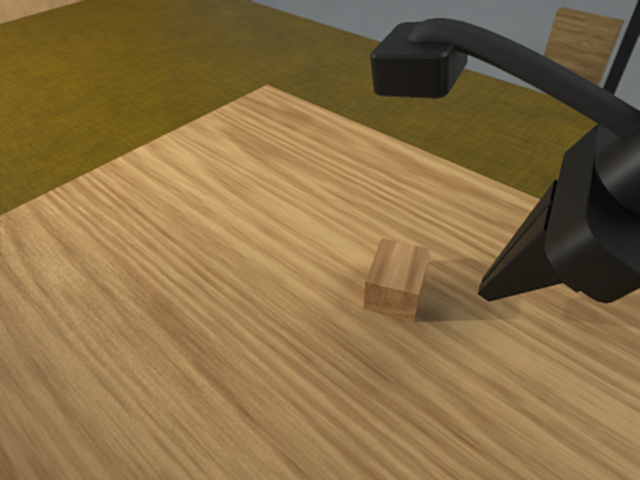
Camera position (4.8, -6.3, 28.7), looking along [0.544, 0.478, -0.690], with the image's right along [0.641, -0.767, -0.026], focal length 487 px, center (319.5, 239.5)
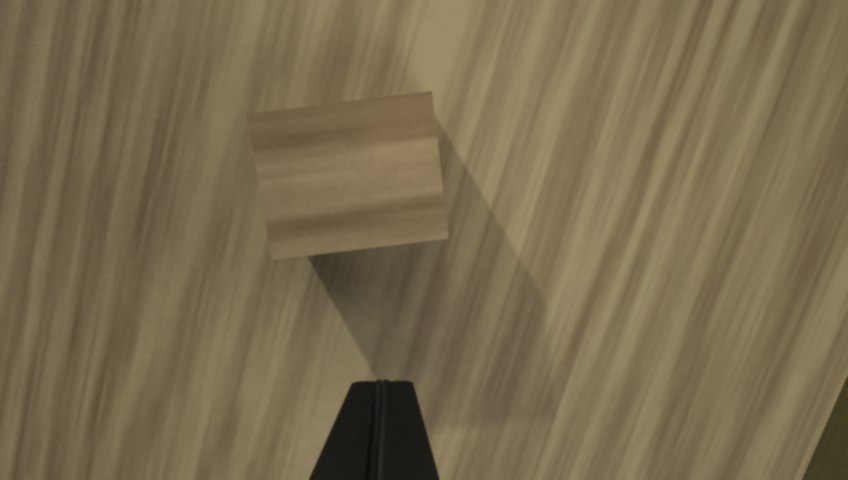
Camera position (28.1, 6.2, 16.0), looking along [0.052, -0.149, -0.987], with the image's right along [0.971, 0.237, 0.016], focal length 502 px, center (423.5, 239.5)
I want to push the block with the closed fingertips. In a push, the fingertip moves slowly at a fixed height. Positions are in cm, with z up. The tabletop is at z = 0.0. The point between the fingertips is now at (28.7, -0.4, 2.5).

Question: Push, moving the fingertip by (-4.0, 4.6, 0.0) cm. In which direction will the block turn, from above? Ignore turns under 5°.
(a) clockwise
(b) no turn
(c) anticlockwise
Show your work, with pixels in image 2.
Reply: The push goes from (383, 389) to (276, 199).
In image 2, it goes mostly up.
The center of mass is at (356, 175). Projected to the push's height, it's at (352, 176).
The push's line passes left of the center of mass.
Pushing up, left of the center of mass, turns it clockwise.
Answer: a
